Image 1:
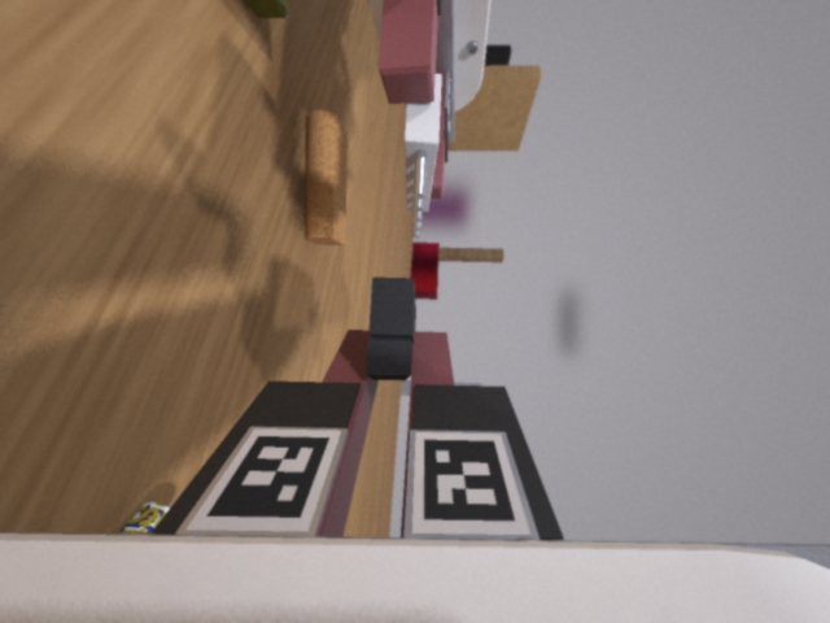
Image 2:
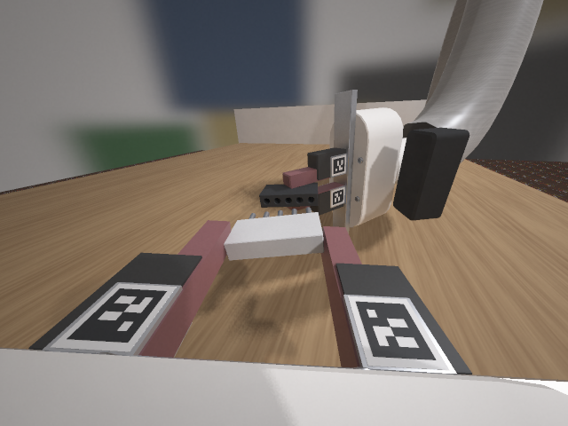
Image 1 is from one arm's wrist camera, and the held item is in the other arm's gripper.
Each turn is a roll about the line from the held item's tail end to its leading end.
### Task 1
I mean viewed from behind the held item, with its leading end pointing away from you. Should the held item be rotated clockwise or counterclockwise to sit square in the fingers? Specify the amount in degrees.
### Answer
clockwise, 10°
